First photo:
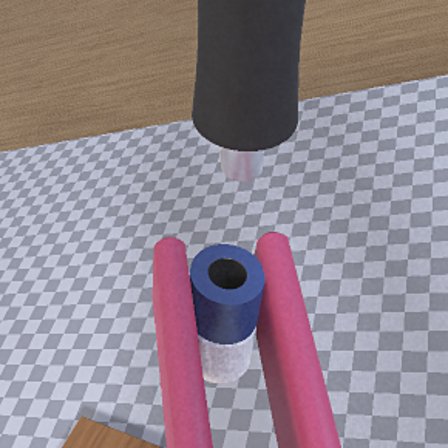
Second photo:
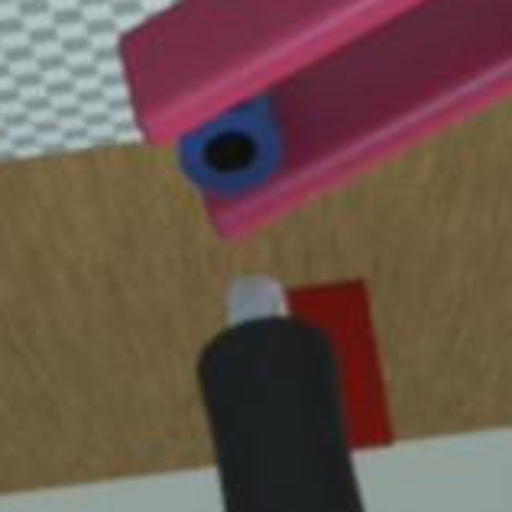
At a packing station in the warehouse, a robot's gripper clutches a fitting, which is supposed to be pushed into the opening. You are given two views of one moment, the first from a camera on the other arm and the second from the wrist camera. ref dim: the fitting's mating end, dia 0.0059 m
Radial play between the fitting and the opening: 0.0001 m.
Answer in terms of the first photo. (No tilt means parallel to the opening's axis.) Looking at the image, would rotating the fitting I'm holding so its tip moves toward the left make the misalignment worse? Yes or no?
No
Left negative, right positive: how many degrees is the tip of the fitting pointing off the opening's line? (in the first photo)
3°
